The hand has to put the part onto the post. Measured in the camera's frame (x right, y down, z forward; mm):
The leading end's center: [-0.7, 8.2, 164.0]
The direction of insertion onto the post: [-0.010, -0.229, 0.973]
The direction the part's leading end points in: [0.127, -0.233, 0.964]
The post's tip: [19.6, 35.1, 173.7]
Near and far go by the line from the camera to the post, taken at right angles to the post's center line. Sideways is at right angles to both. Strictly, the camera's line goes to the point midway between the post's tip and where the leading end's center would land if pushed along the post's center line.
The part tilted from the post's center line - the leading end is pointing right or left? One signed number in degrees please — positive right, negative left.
7.8

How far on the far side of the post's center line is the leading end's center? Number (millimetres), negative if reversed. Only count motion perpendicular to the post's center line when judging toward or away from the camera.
-31.6

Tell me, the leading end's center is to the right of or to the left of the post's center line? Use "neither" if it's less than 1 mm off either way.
Left
